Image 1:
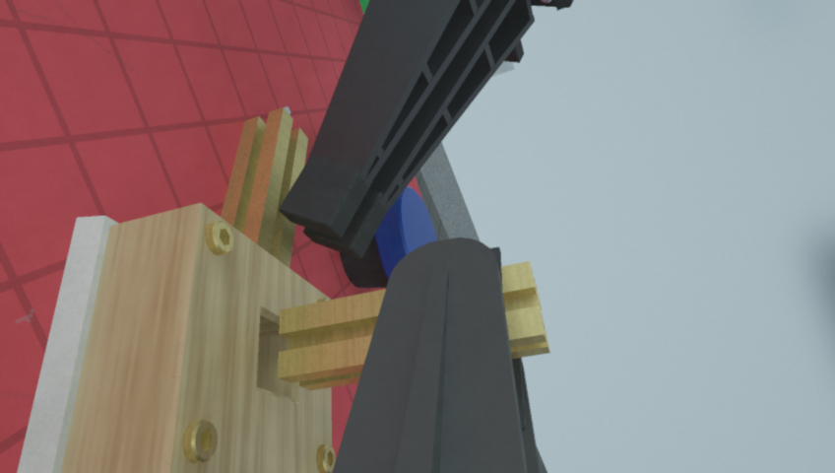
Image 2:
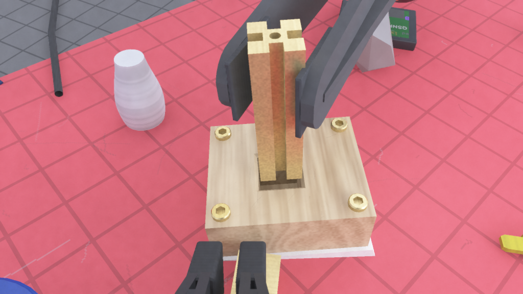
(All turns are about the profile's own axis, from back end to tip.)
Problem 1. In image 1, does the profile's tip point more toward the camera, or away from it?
Away
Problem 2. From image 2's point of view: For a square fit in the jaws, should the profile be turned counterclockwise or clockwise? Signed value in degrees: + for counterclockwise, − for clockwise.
-27
